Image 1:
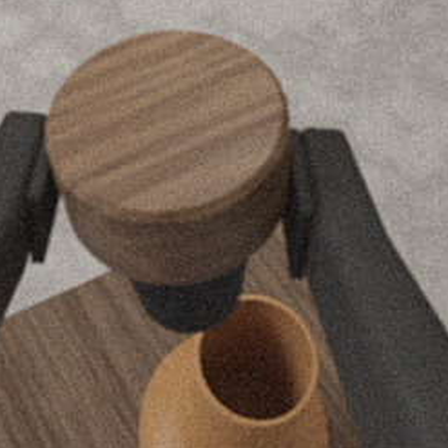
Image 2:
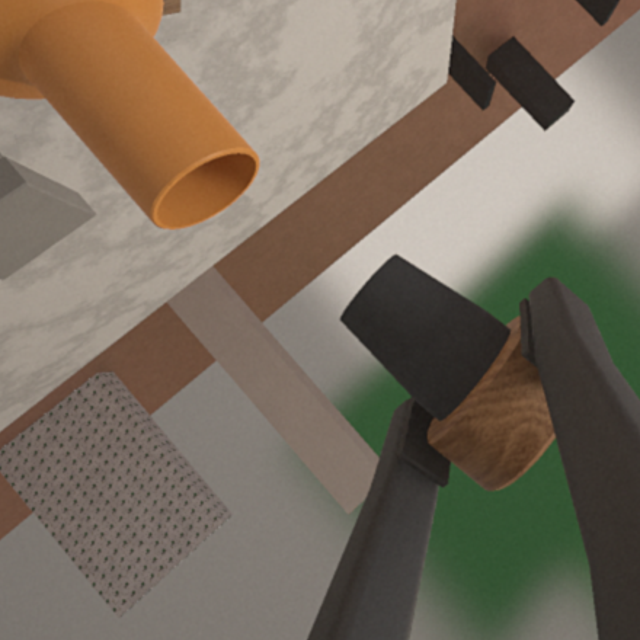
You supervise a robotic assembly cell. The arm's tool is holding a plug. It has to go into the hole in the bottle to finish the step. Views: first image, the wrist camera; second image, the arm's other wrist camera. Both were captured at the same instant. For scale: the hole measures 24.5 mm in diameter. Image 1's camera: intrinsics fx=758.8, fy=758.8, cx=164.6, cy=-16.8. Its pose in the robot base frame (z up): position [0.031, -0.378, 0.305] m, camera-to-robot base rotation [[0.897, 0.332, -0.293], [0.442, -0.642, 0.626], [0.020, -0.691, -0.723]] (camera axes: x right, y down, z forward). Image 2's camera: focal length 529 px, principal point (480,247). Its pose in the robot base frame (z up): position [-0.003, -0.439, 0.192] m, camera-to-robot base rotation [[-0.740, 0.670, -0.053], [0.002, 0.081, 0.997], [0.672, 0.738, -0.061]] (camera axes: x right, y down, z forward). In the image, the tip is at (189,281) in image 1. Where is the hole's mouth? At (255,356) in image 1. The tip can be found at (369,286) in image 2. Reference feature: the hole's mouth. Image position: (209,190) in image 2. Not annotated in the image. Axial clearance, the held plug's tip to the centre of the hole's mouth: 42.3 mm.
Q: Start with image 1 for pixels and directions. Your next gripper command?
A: Tilt the plug's back end 7.8° to the right and 4.2° nearer to the camera, pivoting on its tip. Shift the plug 15.1 mm to the right and 5.5 mm further from the camera. Then push it straight in.

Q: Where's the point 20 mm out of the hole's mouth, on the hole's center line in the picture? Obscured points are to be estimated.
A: (266,322)

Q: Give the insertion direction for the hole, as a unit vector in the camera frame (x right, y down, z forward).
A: [-0.02, 0.69, 0.72]

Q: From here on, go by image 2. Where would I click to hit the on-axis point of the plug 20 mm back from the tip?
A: (442,347)

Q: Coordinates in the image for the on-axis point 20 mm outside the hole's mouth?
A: (266,255)

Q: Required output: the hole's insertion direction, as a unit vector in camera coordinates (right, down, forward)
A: [-0.67, -0.74, 0.06]

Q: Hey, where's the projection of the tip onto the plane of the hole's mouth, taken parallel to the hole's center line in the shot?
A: (239,141)

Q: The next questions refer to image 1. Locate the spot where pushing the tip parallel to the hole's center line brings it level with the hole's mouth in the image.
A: (181,362)

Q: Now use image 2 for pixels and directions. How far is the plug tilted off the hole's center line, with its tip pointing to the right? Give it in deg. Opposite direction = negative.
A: -8.9
